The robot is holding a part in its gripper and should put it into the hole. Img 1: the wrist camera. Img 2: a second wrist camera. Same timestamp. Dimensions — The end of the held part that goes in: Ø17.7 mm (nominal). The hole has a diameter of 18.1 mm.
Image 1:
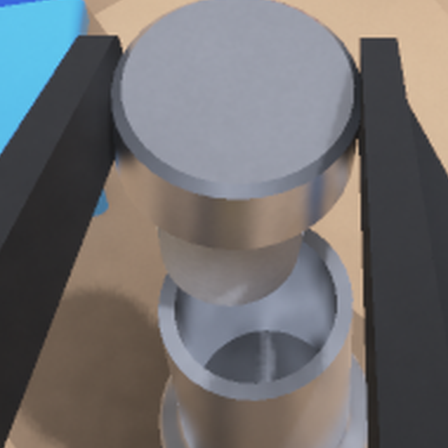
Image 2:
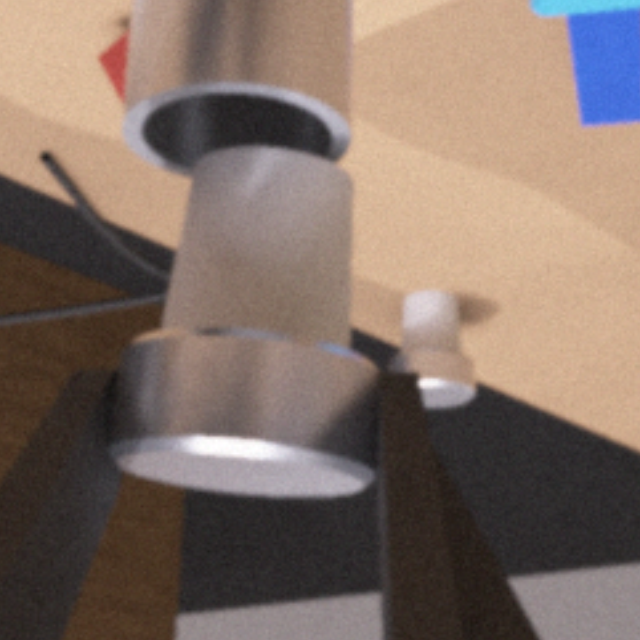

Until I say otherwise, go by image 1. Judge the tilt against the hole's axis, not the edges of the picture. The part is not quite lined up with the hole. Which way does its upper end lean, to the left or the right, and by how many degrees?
To the right, 5°
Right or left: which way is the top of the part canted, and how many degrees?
Right, 5 degrees
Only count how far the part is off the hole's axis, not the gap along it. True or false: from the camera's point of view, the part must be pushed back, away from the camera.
False
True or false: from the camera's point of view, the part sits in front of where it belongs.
False
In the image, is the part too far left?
Yes
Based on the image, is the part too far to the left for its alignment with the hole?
Yes
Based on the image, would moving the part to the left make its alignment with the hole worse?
Yes
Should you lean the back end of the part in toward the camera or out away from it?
toward
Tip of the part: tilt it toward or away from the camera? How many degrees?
Away, 3°
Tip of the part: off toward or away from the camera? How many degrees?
Toward, 3°
